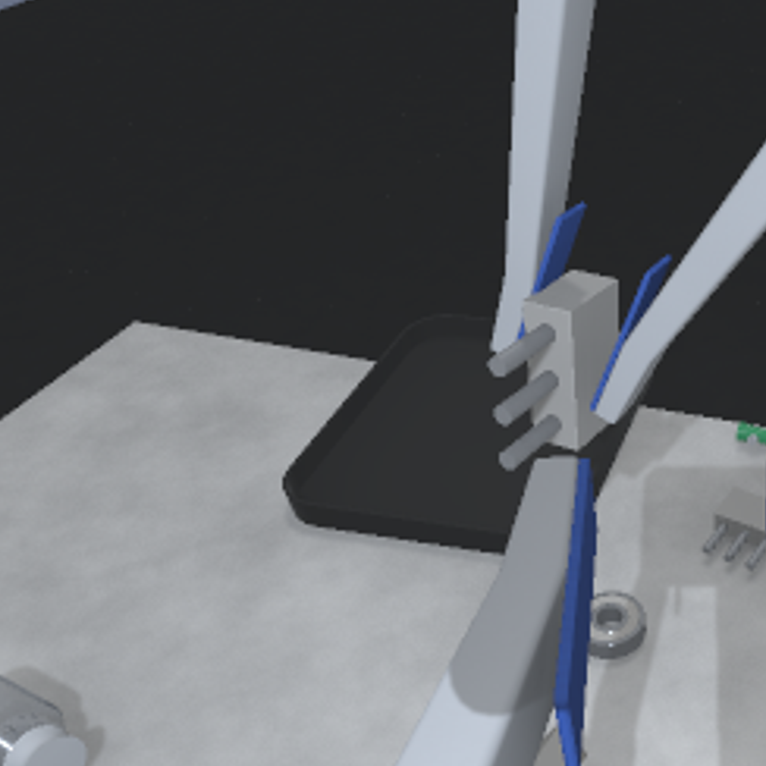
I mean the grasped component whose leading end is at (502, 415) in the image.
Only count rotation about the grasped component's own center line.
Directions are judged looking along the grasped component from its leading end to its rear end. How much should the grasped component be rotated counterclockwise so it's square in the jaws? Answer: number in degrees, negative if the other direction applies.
-22
